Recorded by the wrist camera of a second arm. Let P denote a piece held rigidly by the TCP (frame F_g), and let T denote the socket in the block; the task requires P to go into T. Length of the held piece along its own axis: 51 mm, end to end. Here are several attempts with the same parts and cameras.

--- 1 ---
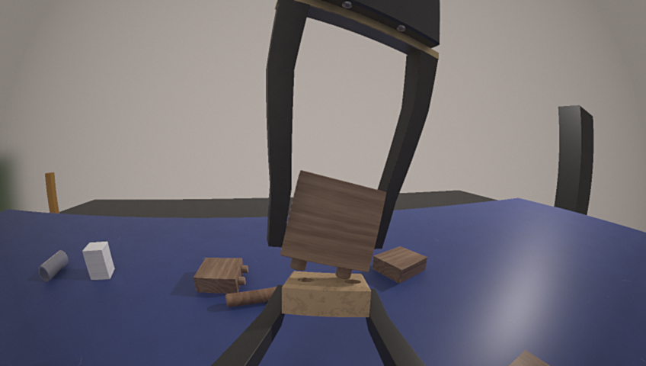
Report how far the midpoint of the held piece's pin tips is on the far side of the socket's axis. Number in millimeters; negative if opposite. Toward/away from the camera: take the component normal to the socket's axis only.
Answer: 0.1
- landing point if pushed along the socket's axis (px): [320, 280]
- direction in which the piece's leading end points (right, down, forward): [-0.23, 0.96, -0.13]

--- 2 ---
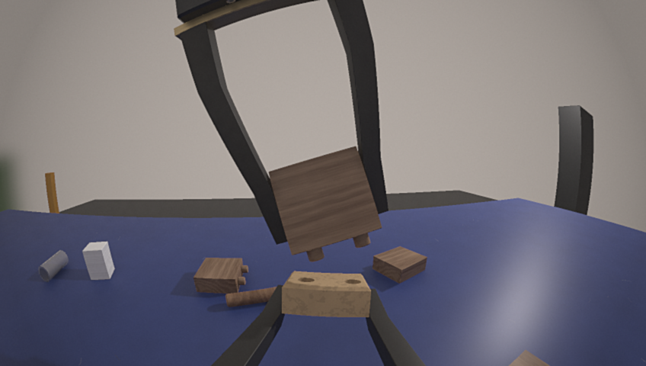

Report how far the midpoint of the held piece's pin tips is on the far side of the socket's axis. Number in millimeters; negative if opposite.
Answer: -2.5
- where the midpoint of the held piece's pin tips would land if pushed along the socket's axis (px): [338, 282]
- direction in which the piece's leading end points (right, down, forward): [0.29, 0.95, -0.13]

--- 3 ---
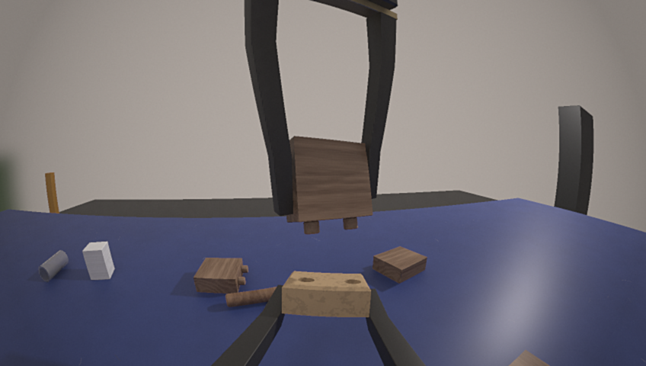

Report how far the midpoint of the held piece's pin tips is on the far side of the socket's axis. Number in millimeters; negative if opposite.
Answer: 6.1
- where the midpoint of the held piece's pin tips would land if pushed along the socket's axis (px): [330, 278]
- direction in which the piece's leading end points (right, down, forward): [0.08, 0.99, -0.14]

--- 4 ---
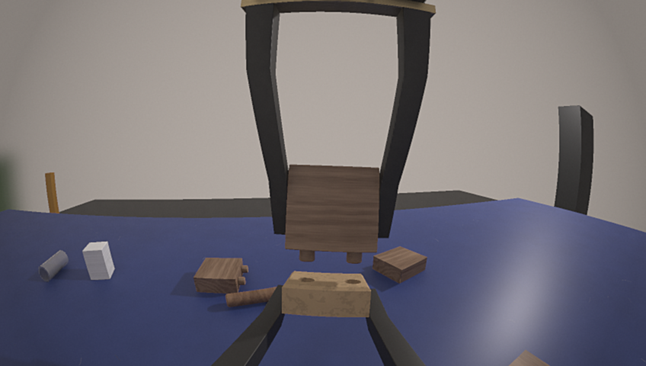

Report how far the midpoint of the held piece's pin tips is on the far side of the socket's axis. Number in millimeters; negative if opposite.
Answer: 0.0
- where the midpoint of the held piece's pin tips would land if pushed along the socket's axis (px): [329, 281]
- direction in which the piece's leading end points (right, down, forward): [-0.04, 0.99, -0.14]
